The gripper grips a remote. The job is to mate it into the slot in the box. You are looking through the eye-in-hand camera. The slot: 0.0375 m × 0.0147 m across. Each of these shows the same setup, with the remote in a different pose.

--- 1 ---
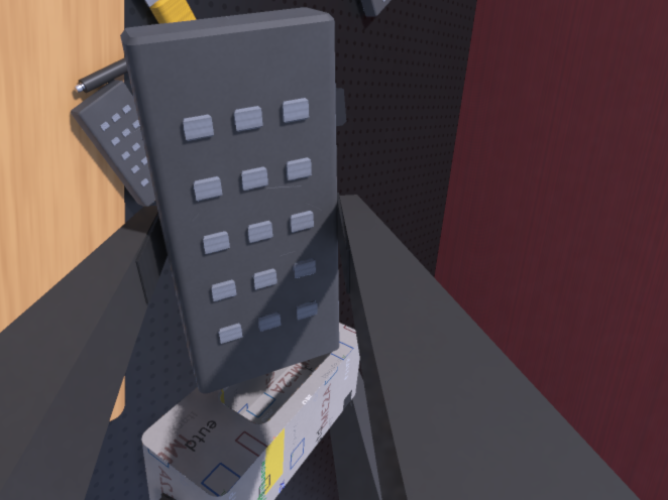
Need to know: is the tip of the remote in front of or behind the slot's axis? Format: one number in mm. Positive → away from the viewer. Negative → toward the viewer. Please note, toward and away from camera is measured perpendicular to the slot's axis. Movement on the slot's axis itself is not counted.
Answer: -6.2
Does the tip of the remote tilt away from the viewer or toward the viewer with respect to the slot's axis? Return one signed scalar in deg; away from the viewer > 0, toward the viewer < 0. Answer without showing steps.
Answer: 3
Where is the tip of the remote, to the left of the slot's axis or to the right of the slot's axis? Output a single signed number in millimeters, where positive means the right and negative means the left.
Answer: -4.5

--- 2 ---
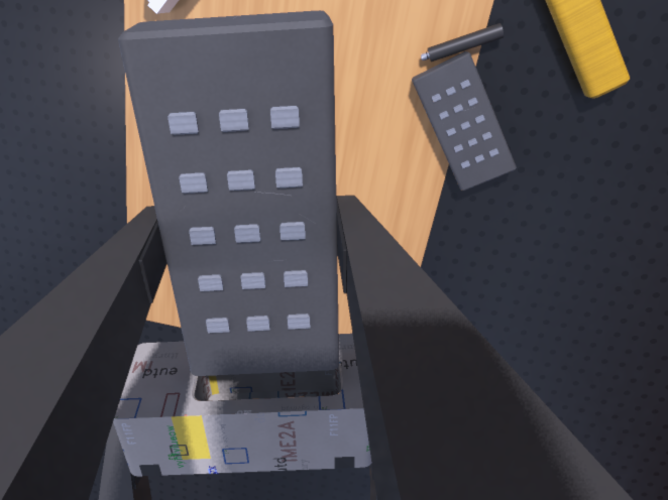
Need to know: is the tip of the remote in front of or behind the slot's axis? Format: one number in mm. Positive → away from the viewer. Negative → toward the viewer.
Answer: 0.0
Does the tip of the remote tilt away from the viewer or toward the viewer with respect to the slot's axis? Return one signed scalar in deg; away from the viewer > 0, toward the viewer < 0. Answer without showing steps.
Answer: 0
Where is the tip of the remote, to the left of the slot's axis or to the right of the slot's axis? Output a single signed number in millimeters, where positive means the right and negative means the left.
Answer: 0.0
